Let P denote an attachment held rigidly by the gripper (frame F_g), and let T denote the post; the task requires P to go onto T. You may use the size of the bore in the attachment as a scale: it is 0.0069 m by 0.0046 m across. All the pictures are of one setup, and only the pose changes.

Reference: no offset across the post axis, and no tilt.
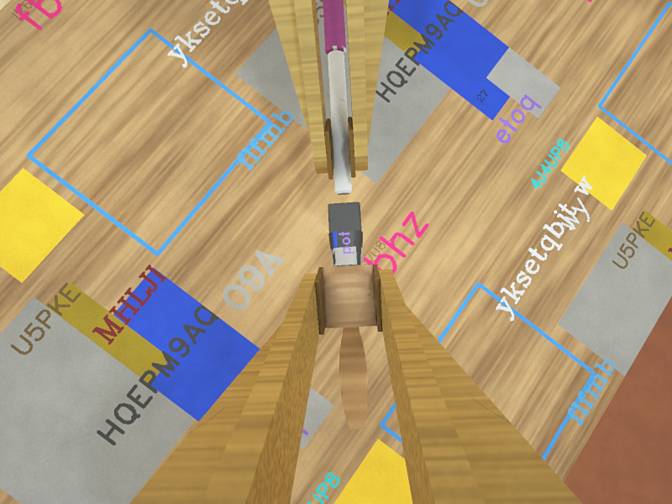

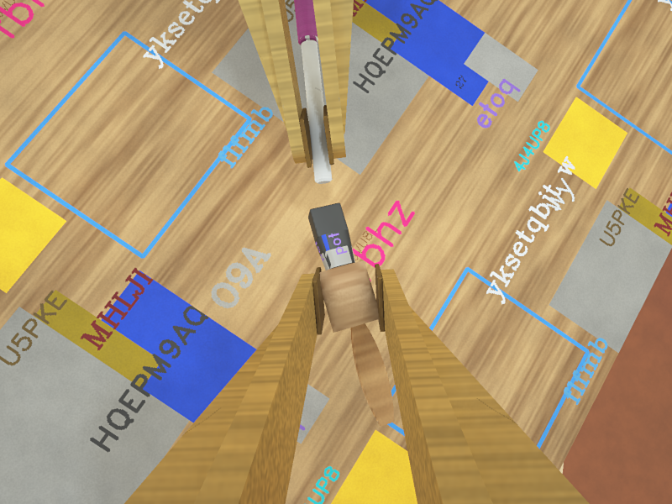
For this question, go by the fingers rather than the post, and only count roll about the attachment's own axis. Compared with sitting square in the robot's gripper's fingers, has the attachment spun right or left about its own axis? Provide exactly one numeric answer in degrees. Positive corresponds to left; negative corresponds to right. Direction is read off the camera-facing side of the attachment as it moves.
-13

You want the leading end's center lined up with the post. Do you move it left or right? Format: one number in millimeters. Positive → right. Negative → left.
1.1

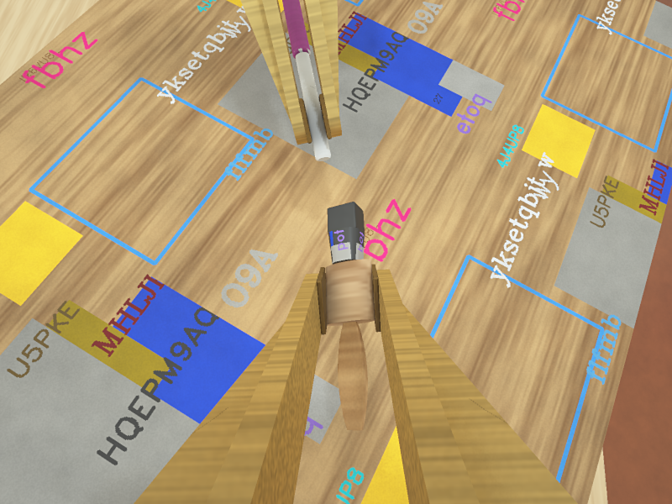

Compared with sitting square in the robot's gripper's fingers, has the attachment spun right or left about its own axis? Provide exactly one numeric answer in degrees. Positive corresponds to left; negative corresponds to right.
22

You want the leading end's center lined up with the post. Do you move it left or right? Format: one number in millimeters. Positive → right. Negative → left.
-4.2

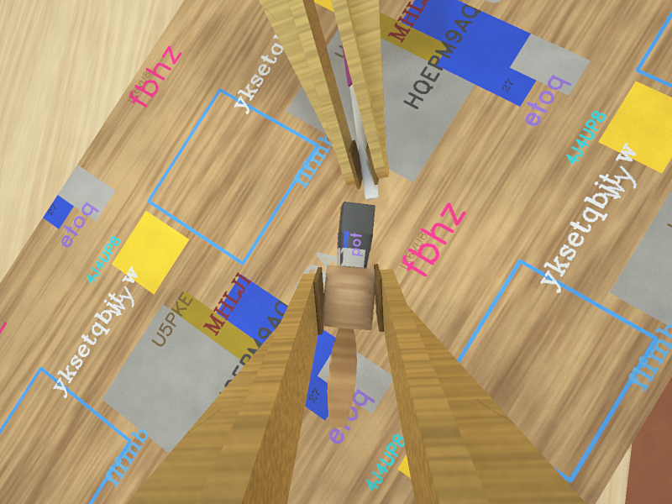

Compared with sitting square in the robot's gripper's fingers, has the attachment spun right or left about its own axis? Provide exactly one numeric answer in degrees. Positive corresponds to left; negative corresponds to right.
-9

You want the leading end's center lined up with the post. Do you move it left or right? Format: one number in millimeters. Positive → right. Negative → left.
6.2

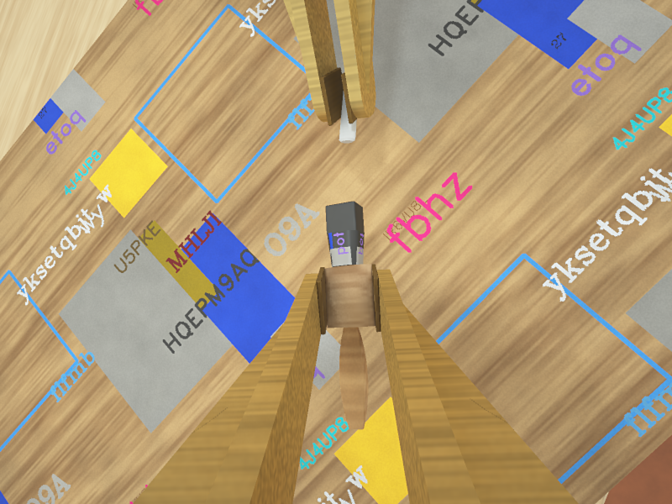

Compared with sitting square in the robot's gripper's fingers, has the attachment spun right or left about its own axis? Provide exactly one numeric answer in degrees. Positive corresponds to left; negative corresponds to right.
20

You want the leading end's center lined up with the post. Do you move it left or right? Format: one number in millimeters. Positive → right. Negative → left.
-1.0

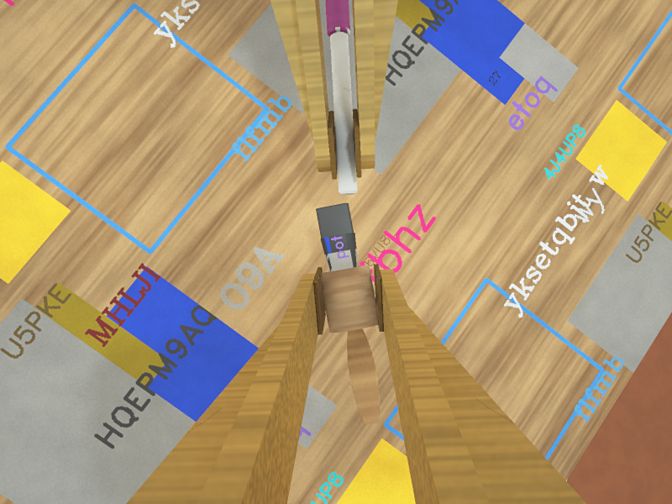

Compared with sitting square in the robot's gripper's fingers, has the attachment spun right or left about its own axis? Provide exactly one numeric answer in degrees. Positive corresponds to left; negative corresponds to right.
0

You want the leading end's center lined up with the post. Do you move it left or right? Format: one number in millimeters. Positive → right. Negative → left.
5.7

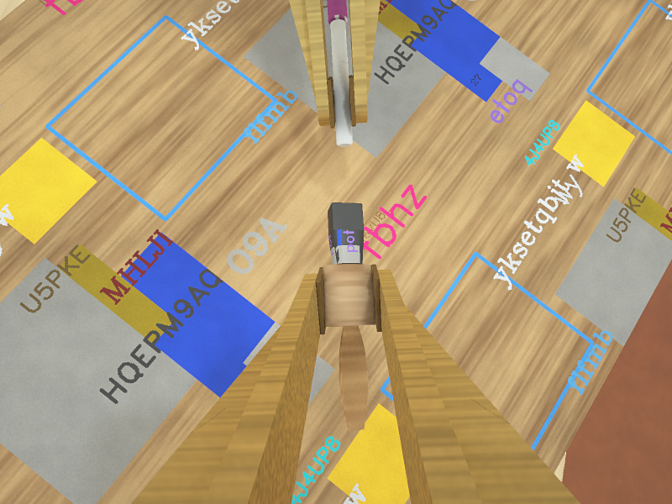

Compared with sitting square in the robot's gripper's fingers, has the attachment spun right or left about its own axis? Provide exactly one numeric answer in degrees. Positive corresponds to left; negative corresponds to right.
-15

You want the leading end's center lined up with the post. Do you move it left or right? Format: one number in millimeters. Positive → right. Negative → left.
1.4

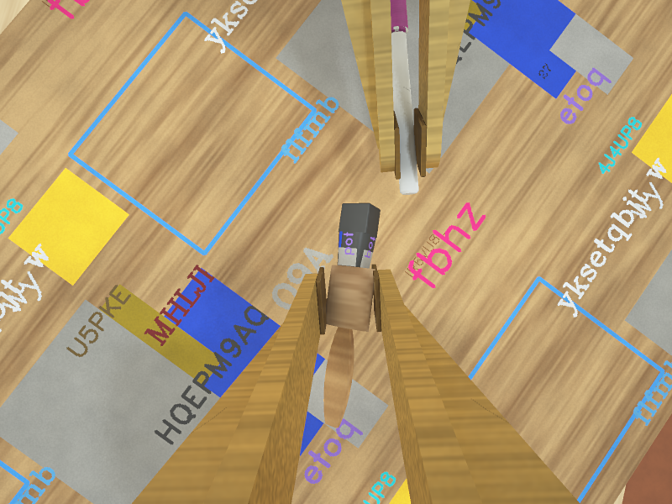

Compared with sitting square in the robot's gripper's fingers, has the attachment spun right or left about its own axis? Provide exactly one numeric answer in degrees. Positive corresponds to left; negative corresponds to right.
28

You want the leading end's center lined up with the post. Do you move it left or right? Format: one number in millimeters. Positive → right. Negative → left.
17.0
